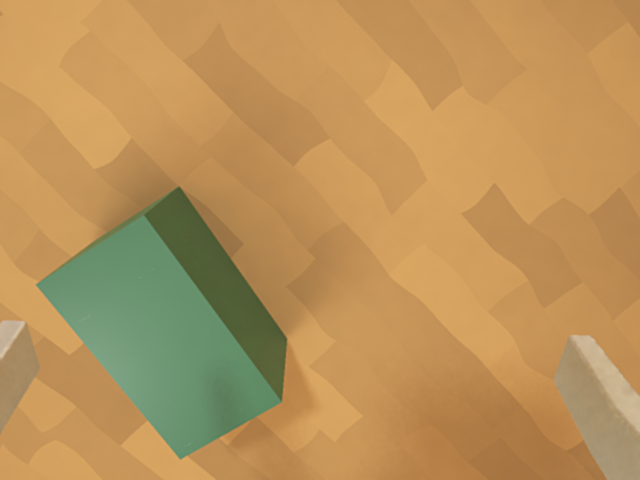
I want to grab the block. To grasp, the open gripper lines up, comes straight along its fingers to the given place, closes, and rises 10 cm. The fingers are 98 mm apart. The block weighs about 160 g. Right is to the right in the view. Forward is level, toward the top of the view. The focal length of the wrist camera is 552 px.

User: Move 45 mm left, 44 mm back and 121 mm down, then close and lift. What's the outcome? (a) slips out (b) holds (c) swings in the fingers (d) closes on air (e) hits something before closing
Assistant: b

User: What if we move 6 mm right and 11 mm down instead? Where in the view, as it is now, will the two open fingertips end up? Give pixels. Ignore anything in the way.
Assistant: [88, 321] and [566, 334]

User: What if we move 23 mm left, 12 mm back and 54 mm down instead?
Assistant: [49, 296] and [395, 305]
